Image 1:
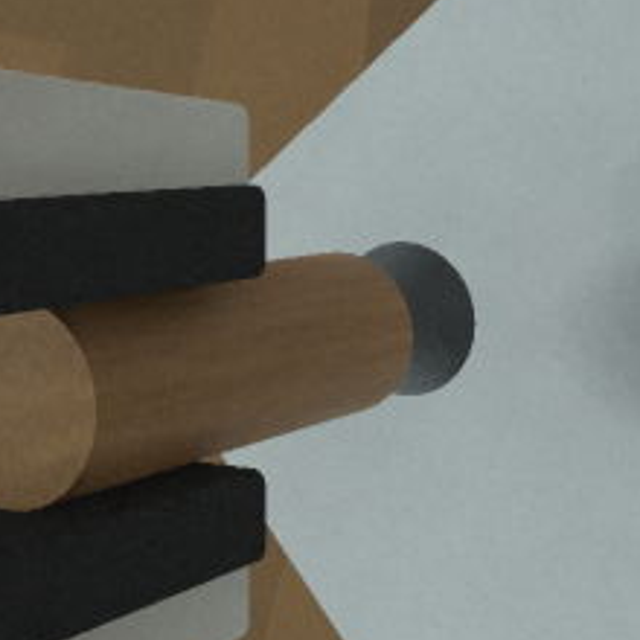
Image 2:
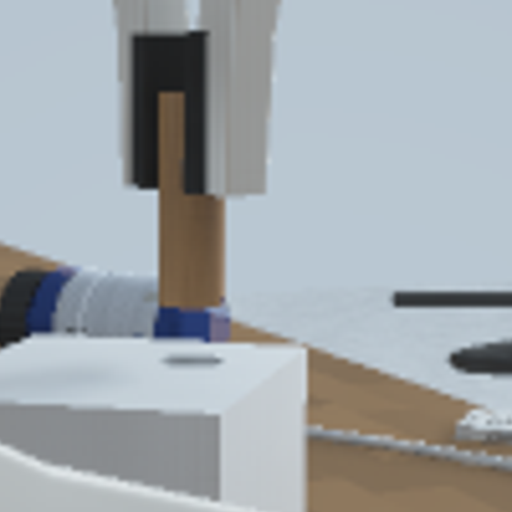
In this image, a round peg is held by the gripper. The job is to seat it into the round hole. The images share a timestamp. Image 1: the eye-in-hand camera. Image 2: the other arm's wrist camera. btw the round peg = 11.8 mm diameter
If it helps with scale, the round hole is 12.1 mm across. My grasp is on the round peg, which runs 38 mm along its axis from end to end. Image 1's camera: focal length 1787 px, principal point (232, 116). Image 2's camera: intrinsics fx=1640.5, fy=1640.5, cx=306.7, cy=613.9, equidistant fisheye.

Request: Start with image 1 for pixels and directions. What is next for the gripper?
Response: It's lined up and straight, so slide it straight in.
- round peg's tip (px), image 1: (340, 332)
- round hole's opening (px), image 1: (404, 318)
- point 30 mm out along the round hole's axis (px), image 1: (195, 363)
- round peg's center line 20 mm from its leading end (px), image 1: (191, 364)
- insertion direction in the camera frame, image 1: [0.53, 0.00, 0.85]
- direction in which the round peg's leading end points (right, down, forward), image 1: [0.53, 0.00, 0.85]
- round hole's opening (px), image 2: (191, 360)
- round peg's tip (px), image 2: (191, 304)
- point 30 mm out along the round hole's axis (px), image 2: (192, 197)
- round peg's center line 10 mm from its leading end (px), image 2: (191, 249)
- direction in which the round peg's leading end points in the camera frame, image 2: [-0.02, 0.94, 0.33]
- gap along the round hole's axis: 10.5 mm
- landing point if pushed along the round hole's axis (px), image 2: (191, 360)
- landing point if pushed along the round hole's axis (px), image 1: (404, 318)
